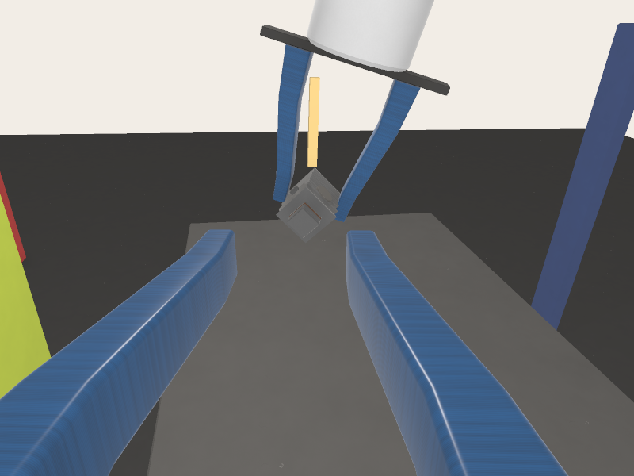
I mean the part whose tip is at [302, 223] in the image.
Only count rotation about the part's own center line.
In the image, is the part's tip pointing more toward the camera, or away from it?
Toward
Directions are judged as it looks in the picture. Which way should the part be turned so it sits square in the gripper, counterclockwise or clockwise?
Counterclockwise
